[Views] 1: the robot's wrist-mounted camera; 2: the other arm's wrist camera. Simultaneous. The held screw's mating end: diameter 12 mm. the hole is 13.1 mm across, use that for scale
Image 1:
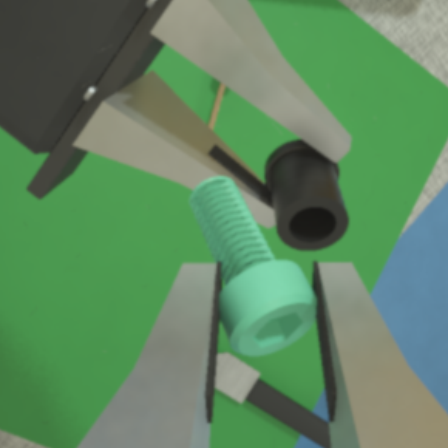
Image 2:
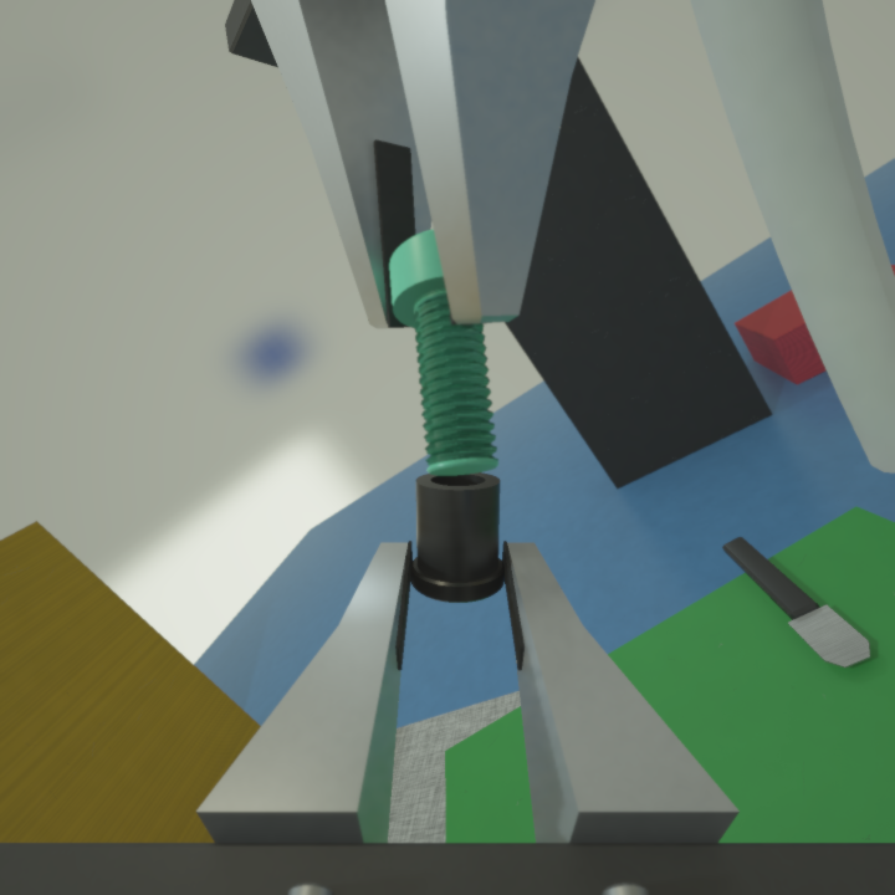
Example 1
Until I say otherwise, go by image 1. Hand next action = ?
Swing the held screw's tail end 18 degrees left and 10 degrees toward the camera, pivoting on its leading end. Shift the held screw 24.2 mm right and 22.3 mm away from the camera. Then slide it straight in.
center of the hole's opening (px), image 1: (312, 224)
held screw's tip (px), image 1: (212, 193)
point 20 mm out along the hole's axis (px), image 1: (324, 281)
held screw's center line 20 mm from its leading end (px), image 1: (244, 258)
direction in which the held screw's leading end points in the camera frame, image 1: [-0.39, -0.63, 0.67]
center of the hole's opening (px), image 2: (457, 479)
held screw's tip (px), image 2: (463, 470)
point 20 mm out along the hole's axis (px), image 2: (458, 395)
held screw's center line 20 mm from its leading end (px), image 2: (451, 353)
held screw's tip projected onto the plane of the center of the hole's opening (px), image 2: (462, 524)
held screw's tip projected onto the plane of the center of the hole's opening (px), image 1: (212, 170)
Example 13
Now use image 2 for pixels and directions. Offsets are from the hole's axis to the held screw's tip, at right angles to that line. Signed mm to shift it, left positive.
1.0 mm
